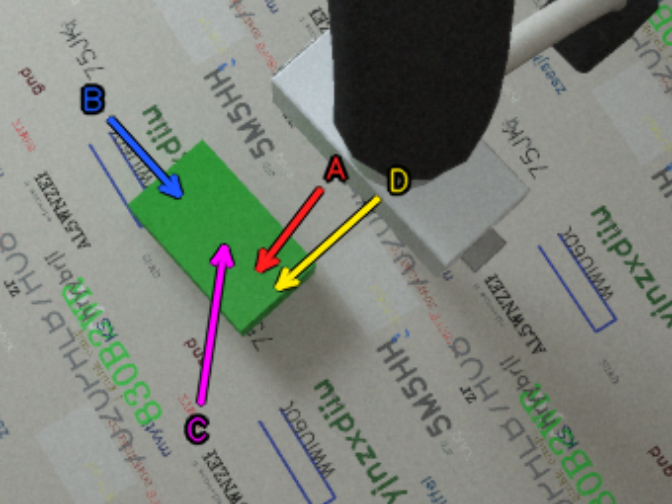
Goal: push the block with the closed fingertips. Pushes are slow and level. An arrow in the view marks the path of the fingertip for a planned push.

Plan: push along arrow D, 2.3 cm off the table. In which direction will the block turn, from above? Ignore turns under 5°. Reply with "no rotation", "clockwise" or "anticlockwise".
clockwise
